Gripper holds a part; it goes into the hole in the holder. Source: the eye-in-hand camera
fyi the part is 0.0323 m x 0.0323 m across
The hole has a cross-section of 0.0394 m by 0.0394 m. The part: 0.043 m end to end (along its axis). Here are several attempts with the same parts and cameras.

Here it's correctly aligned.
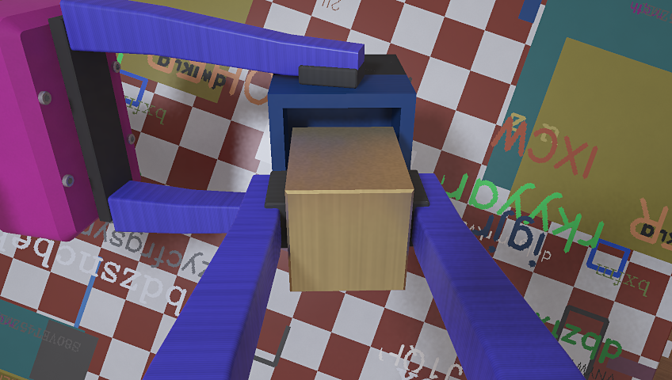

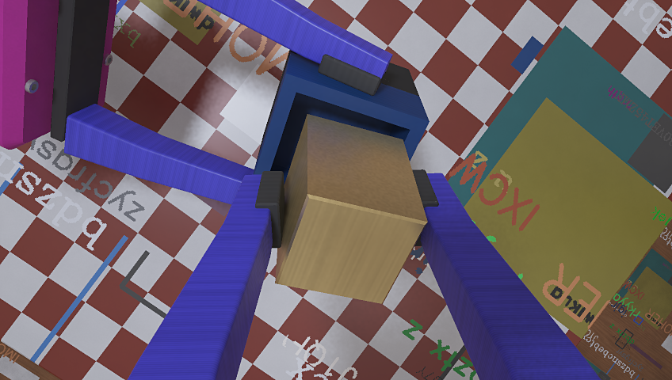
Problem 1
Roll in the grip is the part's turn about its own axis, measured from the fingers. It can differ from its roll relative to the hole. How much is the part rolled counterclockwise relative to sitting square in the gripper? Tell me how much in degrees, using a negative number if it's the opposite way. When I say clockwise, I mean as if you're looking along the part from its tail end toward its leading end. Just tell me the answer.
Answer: -18
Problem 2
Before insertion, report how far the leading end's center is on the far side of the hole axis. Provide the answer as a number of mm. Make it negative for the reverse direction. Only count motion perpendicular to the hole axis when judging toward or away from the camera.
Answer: -0.2
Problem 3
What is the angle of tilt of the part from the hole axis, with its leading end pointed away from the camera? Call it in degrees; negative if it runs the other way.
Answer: -4
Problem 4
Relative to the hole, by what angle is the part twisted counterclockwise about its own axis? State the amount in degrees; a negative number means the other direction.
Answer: 2
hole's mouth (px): x=334, y=161
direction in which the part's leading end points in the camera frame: [-0.05, -0.59, 0.81]

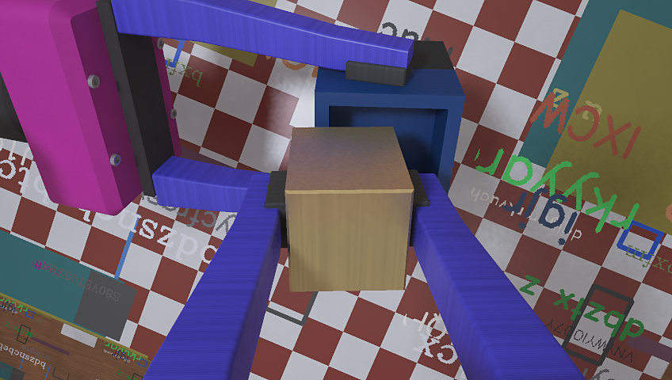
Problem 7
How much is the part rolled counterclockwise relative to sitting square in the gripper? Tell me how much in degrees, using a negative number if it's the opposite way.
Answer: 0
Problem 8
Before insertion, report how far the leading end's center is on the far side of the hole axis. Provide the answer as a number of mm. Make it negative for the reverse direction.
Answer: -1.1
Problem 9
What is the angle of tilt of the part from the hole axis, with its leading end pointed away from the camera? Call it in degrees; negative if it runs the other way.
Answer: 6
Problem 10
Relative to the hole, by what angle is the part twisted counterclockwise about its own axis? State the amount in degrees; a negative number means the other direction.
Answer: 1
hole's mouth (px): x=384, y=158
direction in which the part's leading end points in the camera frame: [-0.03, -0.48, 0.88]

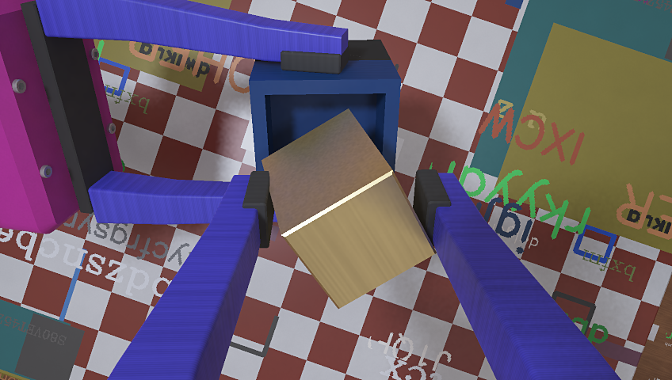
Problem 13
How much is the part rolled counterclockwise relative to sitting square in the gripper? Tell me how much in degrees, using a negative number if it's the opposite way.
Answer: 28
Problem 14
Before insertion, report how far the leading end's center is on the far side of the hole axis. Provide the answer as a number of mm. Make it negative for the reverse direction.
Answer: 4.5
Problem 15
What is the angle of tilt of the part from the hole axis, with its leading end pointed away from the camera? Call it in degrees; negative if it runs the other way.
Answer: -1
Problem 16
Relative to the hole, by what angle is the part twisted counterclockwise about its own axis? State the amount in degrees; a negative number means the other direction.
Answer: 28
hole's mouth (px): x=325, y=149
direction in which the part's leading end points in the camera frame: [-0.24, -0.50, 0.83]

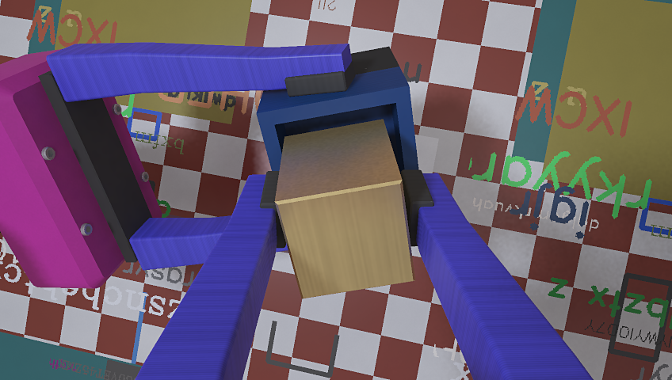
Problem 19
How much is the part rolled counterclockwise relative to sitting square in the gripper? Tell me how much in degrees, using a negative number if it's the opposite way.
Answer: 10
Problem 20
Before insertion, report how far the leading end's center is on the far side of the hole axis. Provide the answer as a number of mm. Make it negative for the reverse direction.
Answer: 0.9
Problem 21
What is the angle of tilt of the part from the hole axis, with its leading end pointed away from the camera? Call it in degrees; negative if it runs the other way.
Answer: 0
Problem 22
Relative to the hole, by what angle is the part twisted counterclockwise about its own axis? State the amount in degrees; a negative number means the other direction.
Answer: 0
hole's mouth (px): x=345, y=168
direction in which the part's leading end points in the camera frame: [-0.03, -0.48, 0.88]

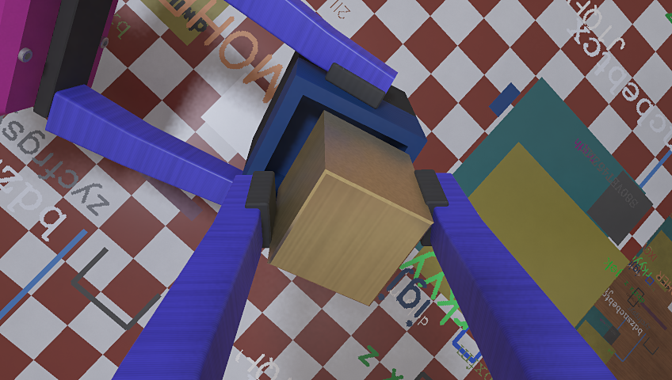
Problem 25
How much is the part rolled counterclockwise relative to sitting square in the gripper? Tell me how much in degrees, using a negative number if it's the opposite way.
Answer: -29
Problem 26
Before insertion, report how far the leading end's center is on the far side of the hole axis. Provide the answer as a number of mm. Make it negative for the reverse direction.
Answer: -0.6
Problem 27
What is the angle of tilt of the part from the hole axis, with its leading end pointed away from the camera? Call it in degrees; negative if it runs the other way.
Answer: 0
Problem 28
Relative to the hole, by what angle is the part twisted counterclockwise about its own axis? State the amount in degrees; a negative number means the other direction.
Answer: -2
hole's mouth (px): x=329, y=169
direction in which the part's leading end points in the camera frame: [-0.03, -0.48, 0.88]

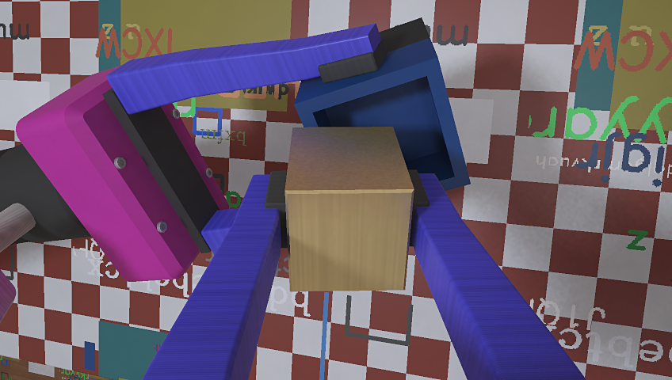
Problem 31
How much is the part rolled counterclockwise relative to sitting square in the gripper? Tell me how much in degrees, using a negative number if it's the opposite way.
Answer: 0
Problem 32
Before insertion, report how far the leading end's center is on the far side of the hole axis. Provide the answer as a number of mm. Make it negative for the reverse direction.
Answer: 4.7
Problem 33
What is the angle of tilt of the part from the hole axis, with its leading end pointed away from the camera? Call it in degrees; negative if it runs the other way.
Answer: 3
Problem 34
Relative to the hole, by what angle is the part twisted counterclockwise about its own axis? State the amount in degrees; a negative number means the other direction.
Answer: -20
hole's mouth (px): x=385, y=145
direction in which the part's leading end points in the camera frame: [-0.03, -0.48, 0.88]

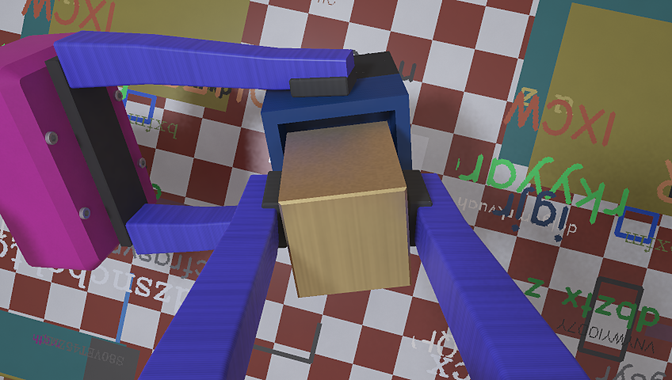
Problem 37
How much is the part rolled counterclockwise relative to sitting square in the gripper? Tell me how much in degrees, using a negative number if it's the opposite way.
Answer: 7
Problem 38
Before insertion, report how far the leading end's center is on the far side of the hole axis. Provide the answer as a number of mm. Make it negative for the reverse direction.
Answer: -3.3
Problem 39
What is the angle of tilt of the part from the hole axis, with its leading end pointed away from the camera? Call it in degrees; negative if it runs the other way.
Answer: 0
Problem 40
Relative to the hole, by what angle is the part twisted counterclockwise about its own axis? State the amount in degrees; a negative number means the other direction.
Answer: 0
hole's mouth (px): x=342, y=169
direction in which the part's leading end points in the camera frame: [-0.03, -0.51, 0.86]
